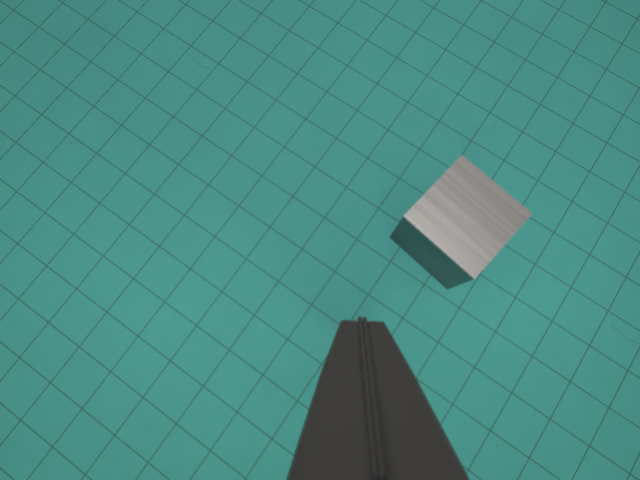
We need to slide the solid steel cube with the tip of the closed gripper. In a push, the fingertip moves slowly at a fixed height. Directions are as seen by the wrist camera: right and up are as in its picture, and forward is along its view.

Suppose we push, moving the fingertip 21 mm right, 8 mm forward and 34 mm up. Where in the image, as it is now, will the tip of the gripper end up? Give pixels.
[432, 210]

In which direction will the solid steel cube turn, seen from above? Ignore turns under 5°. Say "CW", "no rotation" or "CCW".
CW

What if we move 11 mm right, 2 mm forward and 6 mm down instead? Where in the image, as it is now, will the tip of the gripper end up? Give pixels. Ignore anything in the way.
[400, 360]
